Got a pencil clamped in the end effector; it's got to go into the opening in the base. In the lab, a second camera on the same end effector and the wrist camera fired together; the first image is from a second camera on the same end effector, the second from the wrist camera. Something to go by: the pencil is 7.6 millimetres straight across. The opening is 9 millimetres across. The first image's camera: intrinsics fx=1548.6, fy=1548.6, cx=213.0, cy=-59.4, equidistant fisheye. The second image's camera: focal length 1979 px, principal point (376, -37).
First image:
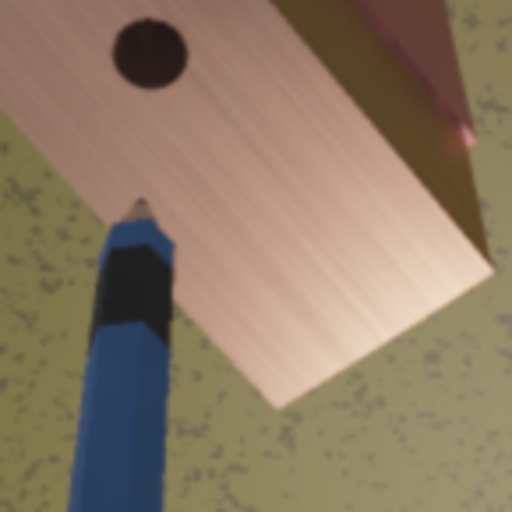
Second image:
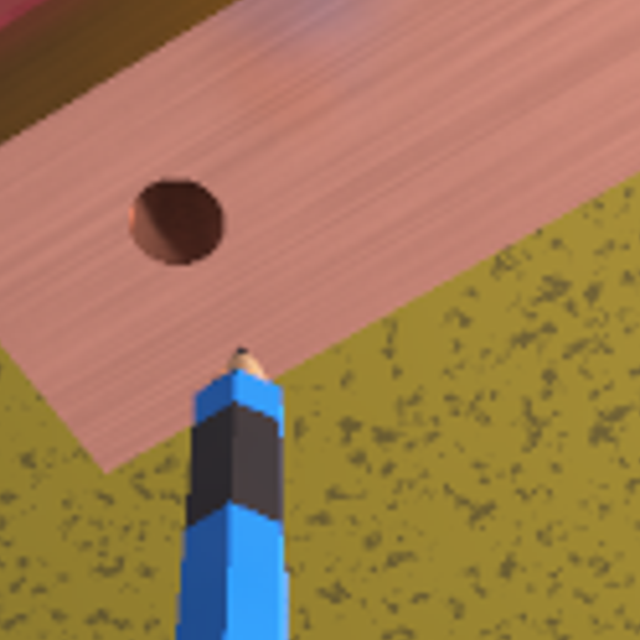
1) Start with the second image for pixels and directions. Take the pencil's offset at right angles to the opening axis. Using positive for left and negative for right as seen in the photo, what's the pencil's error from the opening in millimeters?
-7.3 mm

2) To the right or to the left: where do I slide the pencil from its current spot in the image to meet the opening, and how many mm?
To the left, 7.3 mm

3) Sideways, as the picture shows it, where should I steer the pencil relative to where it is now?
Further left

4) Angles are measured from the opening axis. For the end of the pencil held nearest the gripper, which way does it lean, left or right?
right

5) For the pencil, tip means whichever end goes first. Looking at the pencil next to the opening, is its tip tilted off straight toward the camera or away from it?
Its tip is tilted off away from the camera.

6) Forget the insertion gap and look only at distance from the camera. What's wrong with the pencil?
Too close to the camera.
